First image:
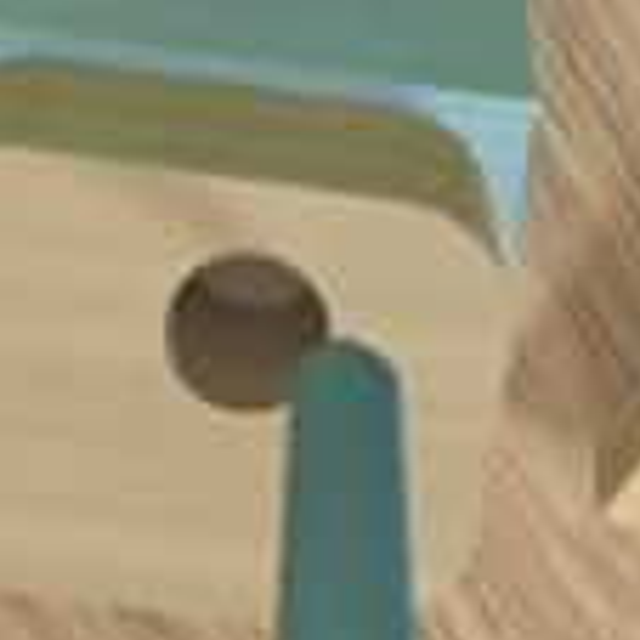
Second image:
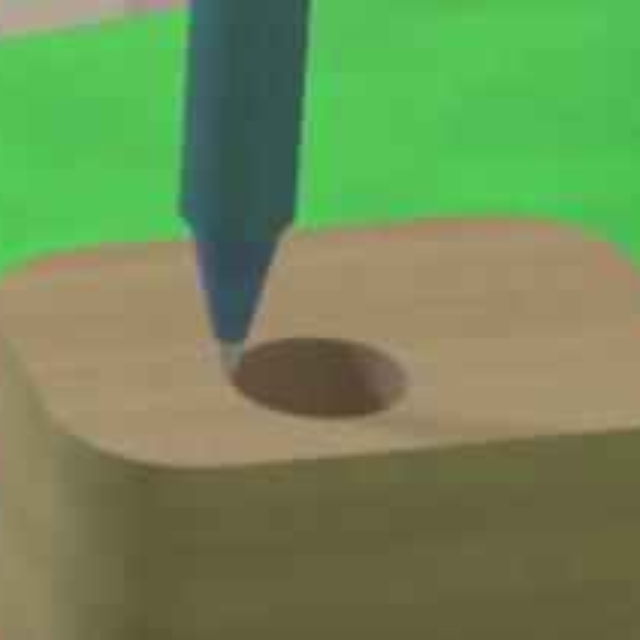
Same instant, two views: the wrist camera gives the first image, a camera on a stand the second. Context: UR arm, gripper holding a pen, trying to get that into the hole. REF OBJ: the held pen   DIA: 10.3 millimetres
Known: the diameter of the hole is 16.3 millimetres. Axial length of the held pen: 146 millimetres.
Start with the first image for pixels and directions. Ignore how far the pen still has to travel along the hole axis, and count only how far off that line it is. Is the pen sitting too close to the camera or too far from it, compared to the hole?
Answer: Too close

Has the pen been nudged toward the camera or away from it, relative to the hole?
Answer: Toward it

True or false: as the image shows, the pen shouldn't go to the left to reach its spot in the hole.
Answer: False

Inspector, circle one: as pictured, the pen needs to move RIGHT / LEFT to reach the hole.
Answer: Left
